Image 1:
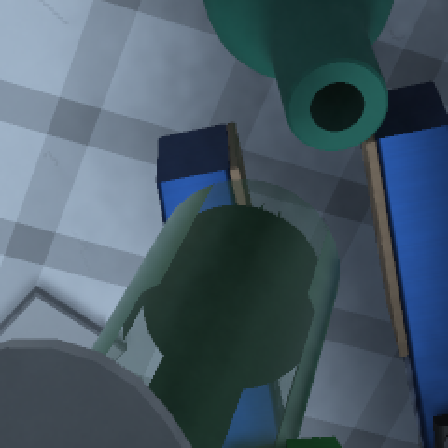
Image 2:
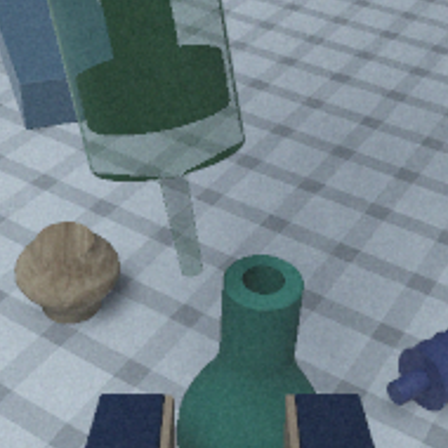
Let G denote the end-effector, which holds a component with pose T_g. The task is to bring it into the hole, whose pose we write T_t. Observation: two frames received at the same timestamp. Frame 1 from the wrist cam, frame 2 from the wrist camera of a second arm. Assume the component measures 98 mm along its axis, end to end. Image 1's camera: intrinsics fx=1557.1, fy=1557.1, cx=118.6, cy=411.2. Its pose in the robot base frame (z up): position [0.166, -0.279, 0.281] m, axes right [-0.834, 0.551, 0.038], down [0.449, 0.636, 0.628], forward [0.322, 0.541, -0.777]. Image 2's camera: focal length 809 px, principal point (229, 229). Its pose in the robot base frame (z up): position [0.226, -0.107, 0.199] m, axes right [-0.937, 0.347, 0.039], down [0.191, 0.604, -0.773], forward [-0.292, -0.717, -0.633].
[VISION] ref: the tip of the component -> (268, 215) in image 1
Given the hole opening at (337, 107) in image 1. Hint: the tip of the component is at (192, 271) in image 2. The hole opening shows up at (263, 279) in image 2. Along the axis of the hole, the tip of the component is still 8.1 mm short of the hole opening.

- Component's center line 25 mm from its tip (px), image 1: (235, 295)
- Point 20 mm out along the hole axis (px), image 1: (364, 195)
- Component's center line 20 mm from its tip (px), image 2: (163, 132)
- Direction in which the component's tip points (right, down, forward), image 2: [0.17, 0.90, 0.40]
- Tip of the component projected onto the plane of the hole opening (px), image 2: (192, 313)
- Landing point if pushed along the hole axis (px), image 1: (261, 180)

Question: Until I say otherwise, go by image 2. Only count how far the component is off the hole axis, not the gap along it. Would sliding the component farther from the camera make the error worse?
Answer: No

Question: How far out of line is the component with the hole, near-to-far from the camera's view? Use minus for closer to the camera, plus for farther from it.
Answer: -8.0 mm

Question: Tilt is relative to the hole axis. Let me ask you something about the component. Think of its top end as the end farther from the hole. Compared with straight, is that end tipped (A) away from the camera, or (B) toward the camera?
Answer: A

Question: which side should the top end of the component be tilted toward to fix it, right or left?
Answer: right
